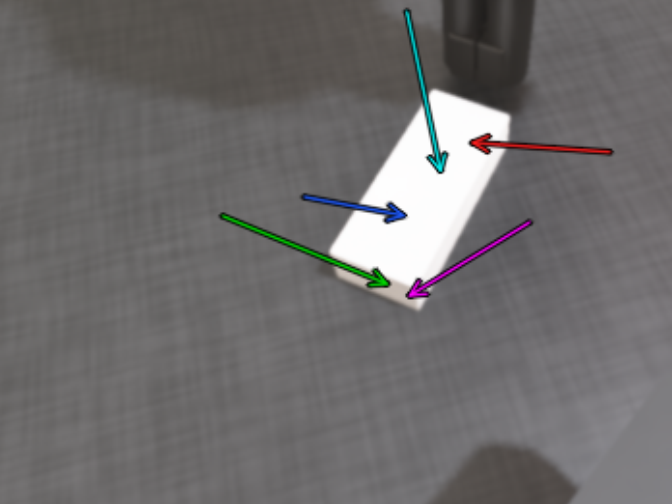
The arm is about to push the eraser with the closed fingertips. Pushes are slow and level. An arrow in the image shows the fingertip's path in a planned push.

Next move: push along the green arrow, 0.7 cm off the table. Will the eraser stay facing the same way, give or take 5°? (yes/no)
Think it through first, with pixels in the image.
The push goes from [222, 215] to [386, 283].
In the image, it goes mostly right.
The center of mass is at [426, 193].
The push's line passes below the center of mass.
Pushing right, below the center of mass, turns it counterclockwise.
Answer: no
